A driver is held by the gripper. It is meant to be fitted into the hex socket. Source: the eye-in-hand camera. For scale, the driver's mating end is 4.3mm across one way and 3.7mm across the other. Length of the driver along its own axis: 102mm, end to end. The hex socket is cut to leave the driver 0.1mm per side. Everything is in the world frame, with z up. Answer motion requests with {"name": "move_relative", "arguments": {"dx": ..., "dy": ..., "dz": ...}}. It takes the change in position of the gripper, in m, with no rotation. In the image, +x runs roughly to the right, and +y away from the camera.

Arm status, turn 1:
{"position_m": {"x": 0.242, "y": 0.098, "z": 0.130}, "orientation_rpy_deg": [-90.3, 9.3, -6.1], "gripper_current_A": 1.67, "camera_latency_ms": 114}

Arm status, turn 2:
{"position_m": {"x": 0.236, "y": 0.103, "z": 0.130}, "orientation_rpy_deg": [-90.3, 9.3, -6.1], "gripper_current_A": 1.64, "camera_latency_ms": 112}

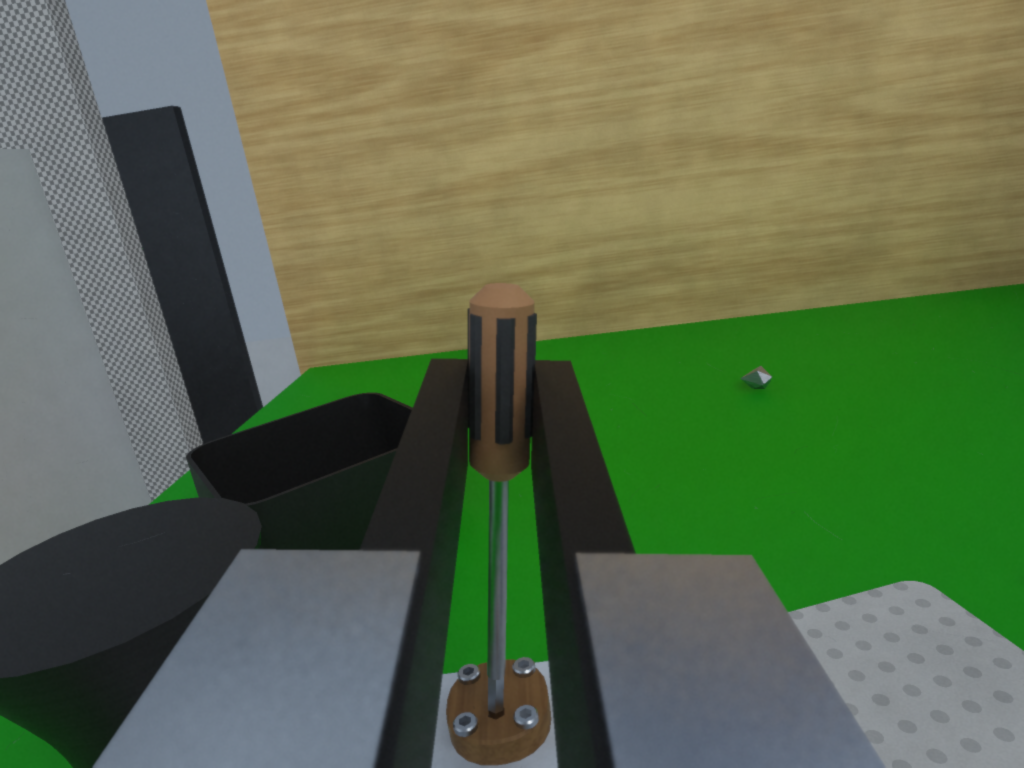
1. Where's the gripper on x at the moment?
0.236 m
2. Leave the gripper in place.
{"name": "move_relative", "arguments": {"dx": 0.000, "dy": 0.000, "dz": 0.000}}
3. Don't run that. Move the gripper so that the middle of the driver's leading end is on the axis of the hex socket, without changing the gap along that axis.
{"name": "move_relative", "arguments": {"dx": 0.000, "dy": 0.000, "dz": 0.000}}
